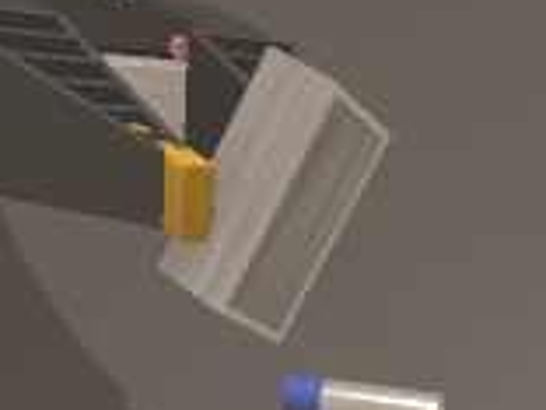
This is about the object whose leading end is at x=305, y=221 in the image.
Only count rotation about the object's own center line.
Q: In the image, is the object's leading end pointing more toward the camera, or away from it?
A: toward
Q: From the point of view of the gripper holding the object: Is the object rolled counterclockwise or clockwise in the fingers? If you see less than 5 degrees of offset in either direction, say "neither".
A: counterclockwise
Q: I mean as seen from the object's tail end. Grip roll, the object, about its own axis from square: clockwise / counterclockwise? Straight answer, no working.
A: counterclockwise
